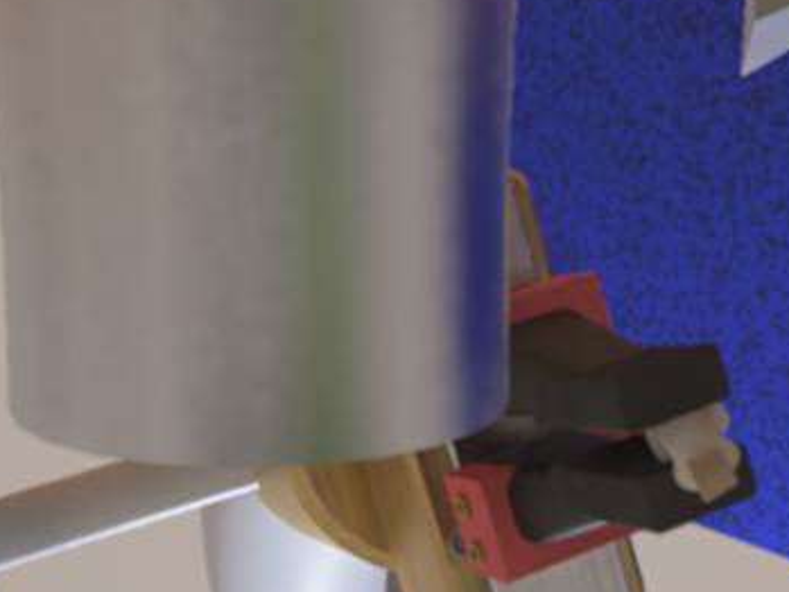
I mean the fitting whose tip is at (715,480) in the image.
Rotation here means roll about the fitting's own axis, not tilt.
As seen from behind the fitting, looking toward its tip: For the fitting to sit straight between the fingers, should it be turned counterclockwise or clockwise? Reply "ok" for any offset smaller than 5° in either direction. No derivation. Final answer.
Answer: counterclockwise
